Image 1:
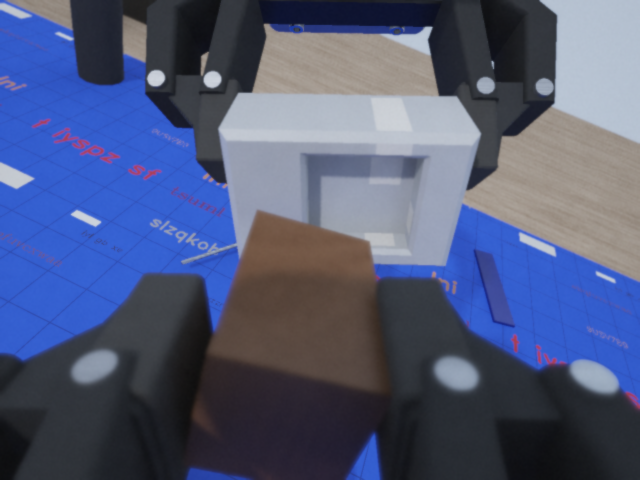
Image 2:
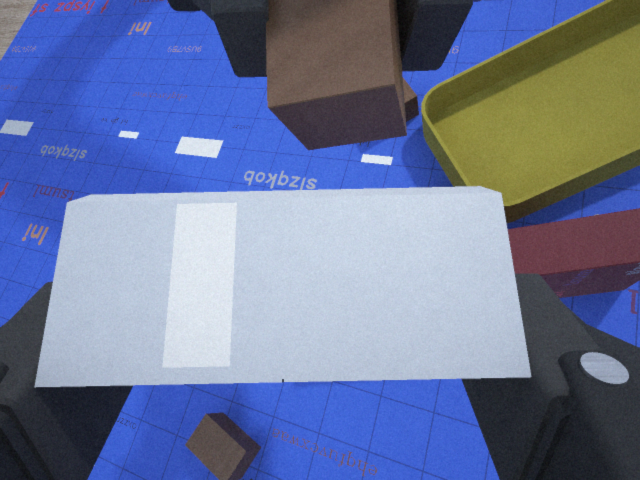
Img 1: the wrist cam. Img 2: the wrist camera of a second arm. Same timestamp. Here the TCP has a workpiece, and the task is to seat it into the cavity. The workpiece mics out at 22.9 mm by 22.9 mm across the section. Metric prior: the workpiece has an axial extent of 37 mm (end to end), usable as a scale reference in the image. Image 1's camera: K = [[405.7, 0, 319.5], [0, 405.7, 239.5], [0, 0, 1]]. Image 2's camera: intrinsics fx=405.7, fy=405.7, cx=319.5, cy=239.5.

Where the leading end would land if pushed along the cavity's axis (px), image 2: x=348, y=230
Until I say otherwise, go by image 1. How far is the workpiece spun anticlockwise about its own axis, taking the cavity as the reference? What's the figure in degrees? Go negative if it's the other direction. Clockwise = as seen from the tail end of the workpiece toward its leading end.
-16.7
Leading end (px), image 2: x=343, y=123
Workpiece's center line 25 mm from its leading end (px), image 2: x=338, y=10
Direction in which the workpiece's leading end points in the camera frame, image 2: [0.04, 0.99, -0.15]
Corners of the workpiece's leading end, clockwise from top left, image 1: x=257, y=209, x=369, y=240, x=333, y=324, x=234, y=299
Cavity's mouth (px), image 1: x=361, y=208
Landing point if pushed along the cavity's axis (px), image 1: x=305, y=210
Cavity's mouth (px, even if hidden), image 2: x=272, y=230
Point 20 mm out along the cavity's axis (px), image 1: x=365, y=262
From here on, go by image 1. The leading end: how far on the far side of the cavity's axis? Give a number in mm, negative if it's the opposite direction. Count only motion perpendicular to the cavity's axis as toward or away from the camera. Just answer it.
+0.6
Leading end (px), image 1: x=298, y=271
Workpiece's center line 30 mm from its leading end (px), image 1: x=285, y=389
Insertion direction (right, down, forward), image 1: [0.04, -0.63, 0.78]
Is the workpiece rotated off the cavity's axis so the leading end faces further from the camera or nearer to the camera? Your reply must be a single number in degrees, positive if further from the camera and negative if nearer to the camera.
+8.6
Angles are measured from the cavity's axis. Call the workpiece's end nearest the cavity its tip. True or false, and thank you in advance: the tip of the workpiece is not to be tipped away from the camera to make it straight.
True
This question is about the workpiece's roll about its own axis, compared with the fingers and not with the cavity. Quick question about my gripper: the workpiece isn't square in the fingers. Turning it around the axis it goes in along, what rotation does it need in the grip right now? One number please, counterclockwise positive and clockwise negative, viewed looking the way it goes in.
16.7°
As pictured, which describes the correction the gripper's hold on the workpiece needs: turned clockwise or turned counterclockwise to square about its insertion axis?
It needs to be turned counterclockwise.
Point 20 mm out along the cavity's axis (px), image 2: x=273, y=134
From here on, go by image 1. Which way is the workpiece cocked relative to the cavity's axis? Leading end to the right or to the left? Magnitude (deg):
Left, 1.0°
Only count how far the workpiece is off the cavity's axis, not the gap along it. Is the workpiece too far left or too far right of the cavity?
left
